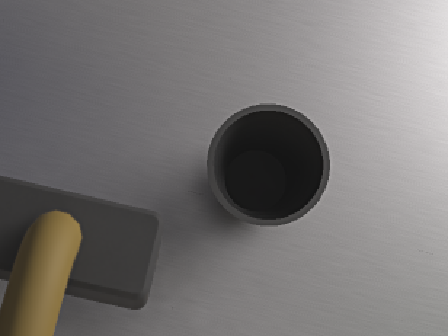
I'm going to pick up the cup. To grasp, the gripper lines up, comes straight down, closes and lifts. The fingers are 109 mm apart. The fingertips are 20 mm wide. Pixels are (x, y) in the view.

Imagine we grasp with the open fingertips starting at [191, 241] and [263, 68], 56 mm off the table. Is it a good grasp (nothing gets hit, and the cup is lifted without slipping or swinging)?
Yes.
